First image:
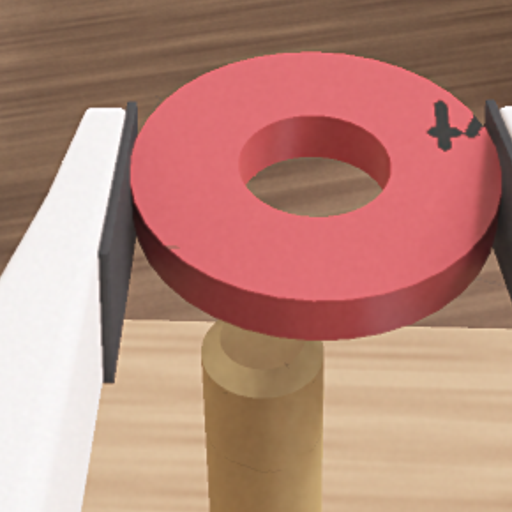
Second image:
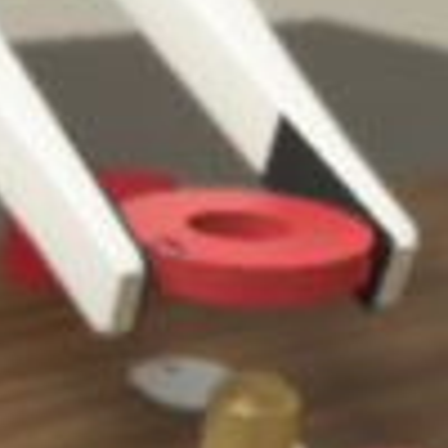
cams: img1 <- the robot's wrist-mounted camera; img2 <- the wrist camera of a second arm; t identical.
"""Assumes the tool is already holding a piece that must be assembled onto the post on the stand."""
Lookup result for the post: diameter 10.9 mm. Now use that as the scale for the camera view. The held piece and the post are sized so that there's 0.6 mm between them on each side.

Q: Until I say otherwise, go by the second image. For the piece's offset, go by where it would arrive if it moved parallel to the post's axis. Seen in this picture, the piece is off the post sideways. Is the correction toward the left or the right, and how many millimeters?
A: Toward the right, 3.9 mm
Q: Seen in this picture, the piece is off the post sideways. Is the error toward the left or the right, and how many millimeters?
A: Toward the left, 3.9 mm
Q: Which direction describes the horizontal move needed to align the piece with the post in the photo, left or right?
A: Right
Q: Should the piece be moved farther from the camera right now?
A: Yes
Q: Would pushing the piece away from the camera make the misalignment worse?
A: No
